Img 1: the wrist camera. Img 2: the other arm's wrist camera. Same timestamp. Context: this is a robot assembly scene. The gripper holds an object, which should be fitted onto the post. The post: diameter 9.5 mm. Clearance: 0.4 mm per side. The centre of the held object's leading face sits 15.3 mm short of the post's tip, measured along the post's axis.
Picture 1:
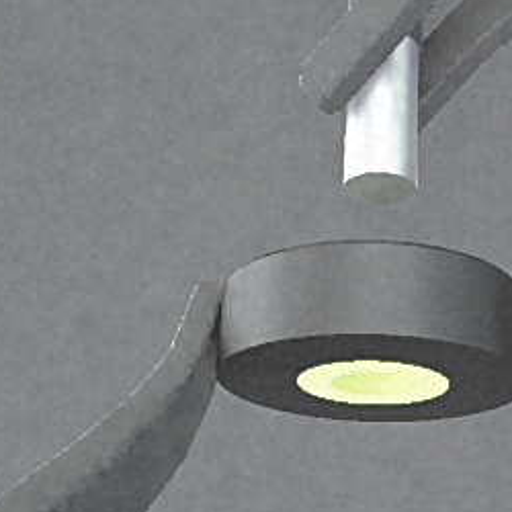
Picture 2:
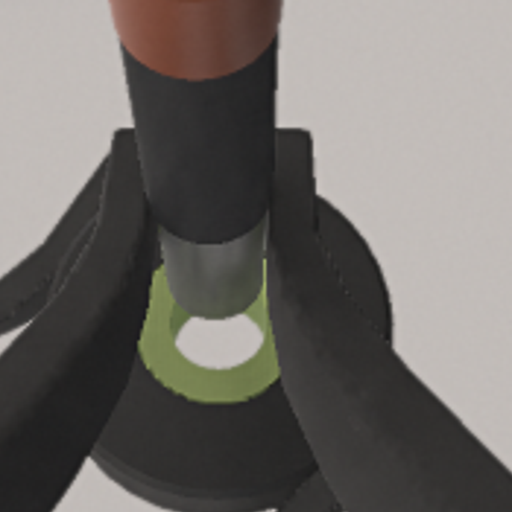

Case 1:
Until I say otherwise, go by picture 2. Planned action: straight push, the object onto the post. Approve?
Yes. It's lined up and straight, so slide it straight on.
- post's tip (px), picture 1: (379, 188)
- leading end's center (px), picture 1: (376, 298)
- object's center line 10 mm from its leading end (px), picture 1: (373, 376)
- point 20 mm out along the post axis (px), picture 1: (374, 334)
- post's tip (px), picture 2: (215, 273)
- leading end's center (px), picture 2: (218, 321)
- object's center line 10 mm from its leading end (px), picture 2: (220, 349)
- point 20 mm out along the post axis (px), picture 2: (219, 334)
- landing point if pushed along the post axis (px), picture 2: (215, 273)
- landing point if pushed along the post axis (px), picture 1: (379, 188)
